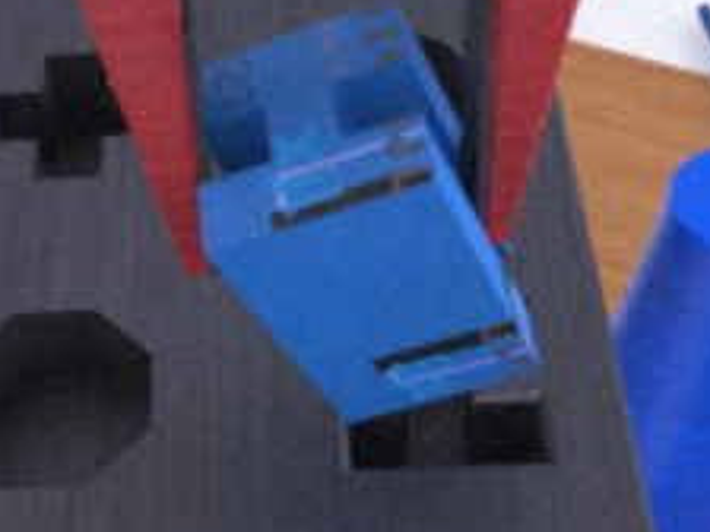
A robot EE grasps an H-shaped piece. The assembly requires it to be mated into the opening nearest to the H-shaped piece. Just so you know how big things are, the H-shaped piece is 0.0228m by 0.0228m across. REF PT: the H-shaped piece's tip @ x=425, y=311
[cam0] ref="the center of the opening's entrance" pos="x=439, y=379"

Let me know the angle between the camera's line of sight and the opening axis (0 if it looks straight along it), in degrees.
34 degrees
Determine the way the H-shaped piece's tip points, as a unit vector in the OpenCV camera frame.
[0.42, 0.52, 0.75]
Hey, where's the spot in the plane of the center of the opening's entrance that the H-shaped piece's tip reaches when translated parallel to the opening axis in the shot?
x=421, y=383
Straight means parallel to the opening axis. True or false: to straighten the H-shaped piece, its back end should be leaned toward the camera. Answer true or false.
false
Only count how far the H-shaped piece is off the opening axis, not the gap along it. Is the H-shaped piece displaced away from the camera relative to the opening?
No
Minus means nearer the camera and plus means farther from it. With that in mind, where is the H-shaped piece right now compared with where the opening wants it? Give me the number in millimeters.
-1 mm
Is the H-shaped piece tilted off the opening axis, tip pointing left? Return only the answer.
No
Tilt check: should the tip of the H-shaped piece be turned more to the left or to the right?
left
